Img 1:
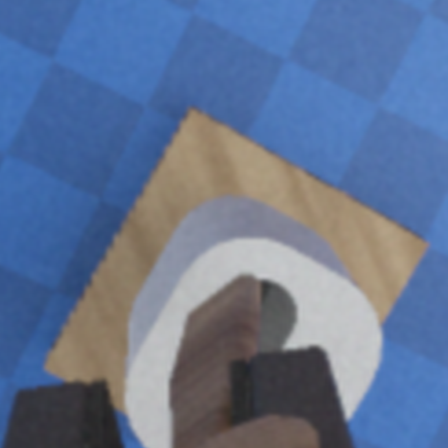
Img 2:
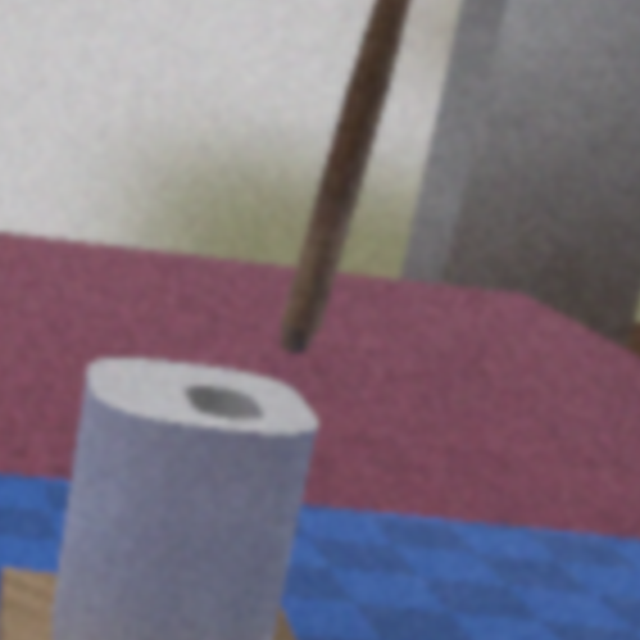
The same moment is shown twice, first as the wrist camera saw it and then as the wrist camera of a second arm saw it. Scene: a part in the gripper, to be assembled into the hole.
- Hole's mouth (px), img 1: (248, 337)
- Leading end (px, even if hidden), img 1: (224, 299)
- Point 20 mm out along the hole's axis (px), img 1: (258, 372)
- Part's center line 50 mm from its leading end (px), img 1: (209, 390)
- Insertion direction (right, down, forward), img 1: [-0.03, -0.10, 0.99]
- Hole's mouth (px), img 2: (223, 402)
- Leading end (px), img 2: (294, 349)
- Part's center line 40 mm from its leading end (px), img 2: (373, 70)
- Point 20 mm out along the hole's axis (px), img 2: (247, 272)
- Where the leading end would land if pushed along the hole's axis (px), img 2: (280, 417)
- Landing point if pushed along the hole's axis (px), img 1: (220, 284)

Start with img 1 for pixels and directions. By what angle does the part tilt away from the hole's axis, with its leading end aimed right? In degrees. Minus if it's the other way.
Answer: 5

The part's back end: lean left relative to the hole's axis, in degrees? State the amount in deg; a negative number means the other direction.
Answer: 5

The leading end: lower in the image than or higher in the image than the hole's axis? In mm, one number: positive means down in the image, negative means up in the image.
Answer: -8.6

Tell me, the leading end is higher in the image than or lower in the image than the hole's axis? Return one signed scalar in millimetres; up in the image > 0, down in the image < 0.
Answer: 8.6

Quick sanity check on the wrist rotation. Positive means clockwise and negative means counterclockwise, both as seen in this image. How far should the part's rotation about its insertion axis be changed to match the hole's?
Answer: -22°

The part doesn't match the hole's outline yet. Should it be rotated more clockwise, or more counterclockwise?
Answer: It should be rotated more counterclockwise.

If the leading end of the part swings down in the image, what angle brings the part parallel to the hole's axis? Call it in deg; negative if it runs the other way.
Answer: -1

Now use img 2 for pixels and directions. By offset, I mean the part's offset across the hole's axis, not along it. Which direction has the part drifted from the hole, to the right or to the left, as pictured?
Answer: It has drifted to the right.
